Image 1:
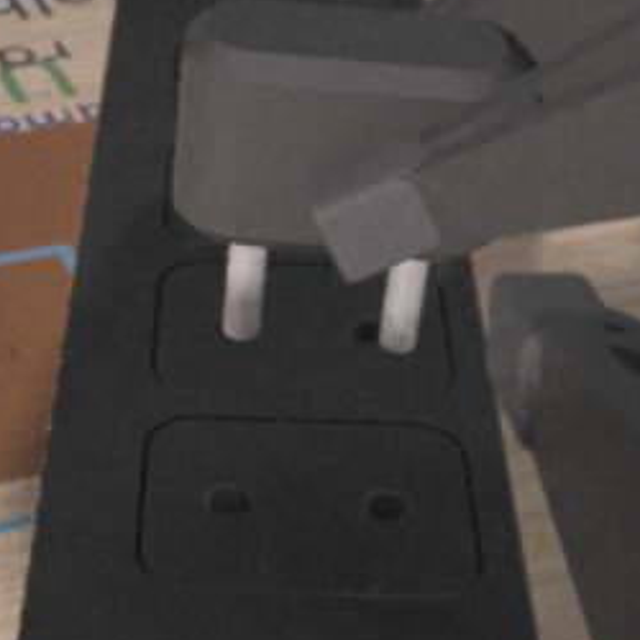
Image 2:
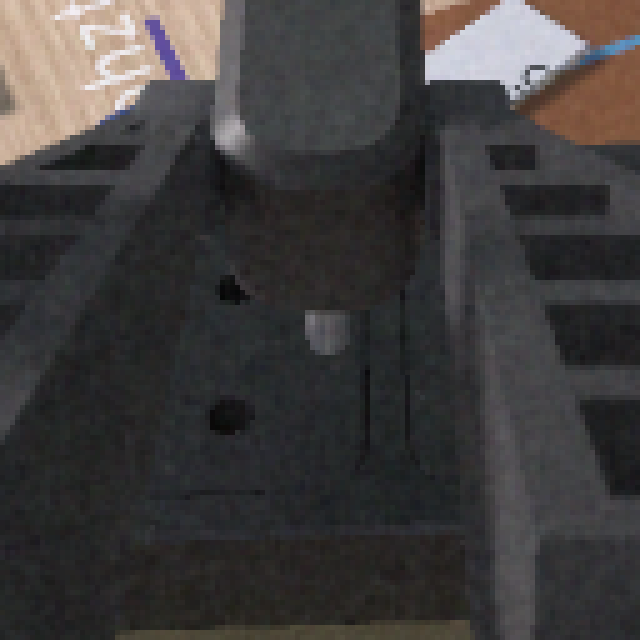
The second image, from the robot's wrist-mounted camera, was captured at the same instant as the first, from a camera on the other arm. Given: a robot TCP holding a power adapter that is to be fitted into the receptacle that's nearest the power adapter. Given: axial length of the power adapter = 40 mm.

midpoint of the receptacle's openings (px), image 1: (307, 501)
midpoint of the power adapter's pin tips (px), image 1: (318, 339)
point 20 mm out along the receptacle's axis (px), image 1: (317, 367)
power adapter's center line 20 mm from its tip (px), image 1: (337, 194)
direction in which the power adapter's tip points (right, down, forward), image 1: [-0.08, 0.83, 0.55]
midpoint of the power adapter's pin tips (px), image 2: (329, 270)
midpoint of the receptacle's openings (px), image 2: (234, 348)
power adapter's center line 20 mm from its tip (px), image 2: (325, 156)
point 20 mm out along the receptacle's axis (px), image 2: (216, 242)
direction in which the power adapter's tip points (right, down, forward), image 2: [0.00, 0.65, 0.76]
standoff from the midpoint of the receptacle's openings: 1.5 cm
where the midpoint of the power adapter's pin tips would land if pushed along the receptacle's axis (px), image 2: (336, 349)
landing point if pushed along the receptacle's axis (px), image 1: (311, 437)

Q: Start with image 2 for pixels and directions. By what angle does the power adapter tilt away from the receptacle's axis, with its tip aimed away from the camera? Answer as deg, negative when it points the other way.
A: 3

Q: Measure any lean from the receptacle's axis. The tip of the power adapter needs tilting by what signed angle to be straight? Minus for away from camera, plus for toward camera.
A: +3°

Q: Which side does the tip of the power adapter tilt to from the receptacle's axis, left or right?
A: left

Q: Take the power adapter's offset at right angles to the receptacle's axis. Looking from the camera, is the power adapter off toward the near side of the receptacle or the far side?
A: Near side

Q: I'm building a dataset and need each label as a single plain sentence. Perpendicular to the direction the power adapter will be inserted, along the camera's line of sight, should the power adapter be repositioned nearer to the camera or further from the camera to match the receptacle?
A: It should be repositioned further from the camera.

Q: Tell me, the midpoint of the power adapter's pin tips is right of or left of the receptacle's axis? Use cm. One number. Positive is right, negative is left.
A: 1.2
